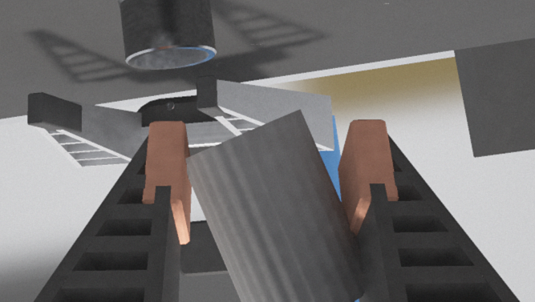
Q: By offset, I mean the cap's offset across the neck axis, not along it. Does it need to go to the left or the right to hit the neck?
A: left

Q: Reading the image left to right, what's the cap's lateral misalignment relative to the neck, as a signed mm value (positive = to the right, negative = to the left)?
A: +11 mm

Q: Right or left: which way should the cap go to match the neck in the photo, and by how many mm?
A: Left, 11 mm

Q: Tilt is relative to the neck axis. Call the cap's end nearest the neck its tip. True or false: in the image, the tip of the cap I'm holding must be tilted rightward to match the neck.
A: True

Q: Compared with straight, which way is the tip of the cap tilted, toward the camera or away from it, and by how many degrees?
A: Toward the camera, 4°

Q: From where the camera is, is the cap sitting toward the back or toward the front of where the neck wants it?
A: front

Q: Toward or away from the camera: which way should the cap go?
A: Away from the camera
